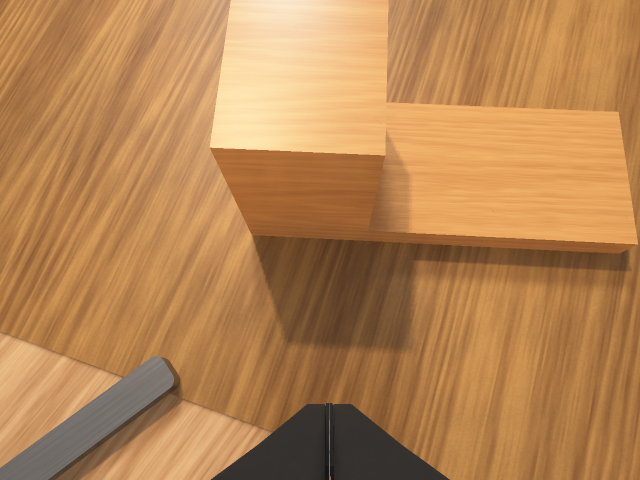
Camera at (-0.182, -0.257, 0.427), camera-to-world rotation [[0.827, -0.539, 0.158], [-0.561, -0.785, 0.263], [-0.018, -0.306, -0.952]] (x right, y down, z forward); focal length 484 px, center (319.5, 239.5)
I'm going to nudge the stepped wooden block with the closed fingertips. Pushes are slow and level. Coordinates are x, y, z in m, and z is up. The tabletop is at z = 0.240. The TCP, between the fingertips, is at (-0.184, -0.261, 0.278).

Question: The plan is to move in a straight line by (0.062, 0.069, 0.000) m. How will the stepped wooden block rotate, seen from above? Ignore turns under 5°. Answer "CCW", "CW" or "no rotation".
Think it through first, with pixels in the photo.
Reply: The push goes from (329, 412) to (364, 131).
In the photo, it goes mostly up.
The center of mass is at (364, 143). Projected to the push's height, it's at (366, 129).
The push's line passes through the center of mass.
Pushing up, through the center of mass, slides it with almost no turn.
Answer: no rotation

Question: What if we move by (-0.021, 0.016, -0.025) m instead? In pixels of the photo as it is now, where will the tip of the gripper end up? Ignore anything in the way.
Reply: (251, 406)

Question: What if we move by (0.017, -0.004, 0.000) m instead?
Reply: (384, 389)

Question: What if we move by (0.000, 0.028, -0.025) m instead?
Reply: (285, 341)

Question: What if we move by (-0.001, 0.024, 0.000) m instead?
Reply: (281, 343)

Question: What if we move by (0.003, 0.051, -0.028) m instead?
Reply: (260, 285)

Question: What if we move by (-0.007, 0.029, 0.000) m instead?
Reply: (255, 341)
